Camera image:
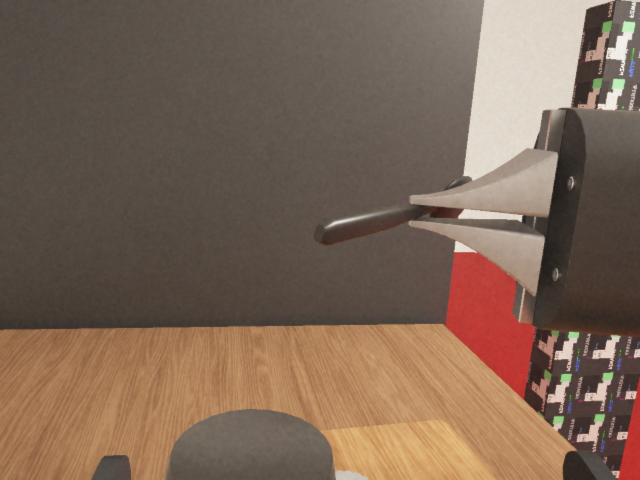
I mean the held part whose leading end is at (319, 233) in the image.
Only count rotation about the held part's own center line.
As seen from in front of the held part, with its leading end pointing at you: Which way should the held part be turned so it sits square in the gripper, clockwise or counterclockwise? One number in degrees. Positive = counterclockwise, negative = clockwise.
+19
